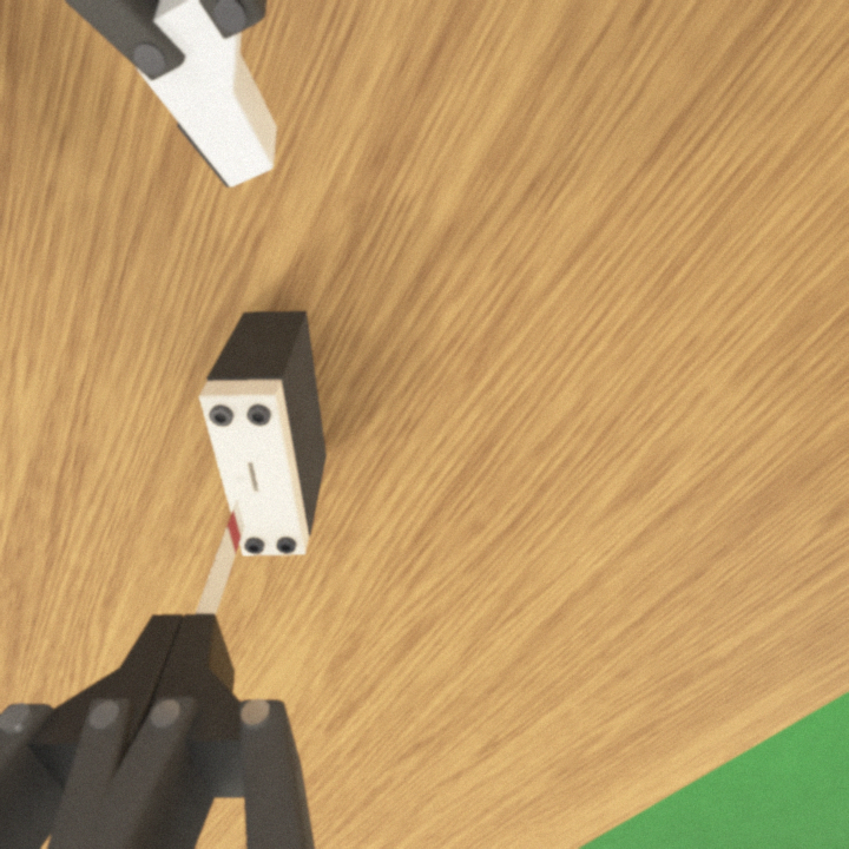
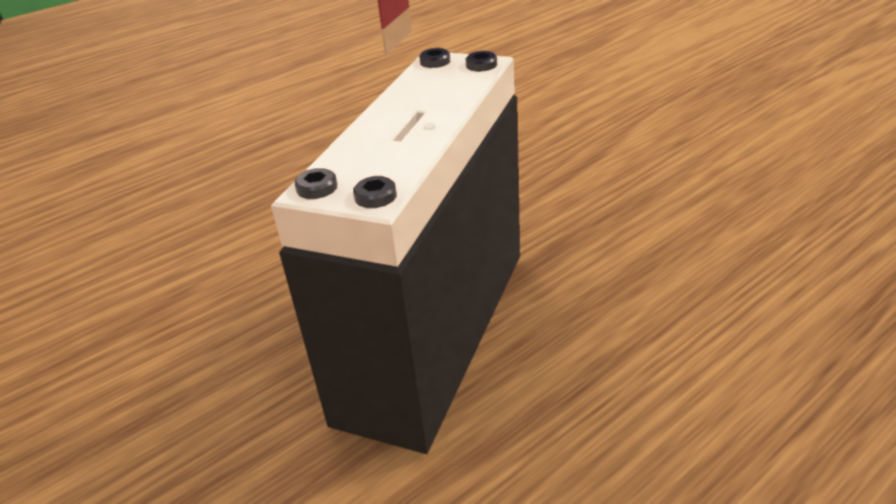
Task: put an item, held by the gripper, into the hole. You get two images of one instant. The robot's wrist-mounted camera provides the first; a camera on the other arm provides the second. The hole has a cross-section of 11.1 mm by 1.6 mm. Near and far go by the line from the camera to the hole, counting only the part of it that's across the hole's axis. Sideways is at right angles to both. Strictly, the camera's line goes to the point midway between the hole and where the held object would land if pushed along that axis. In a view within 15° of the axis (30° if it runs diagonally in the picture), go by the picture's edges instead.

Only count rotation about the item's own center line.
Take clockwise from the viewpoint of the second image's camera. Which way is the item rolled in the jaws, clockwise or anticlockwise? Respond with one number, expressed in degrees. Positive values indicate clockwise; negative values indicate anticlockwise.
0
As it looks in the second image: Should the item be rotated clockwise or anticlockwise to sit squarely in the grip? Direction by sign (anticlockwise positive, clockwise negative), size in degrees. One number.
0
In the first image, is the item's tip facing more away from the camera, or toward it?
Away
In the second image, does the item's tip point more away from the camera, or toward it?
Away
